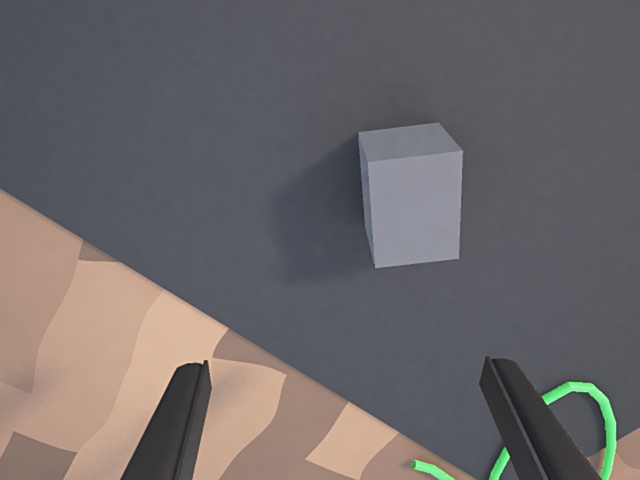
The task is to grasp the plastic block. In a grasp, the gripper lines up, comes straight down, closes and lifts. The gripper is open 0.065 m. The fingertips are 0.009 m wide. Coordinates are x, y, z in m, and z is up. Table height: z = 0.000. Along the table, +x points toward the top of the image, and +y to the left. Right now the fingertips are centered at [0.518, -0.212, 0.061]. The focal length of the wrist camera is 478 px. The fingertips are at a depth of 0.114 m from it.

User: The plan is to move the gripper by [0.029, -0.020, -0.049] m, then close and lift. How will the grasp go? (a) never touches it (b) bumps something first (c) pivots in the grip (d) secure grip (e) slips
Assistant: d
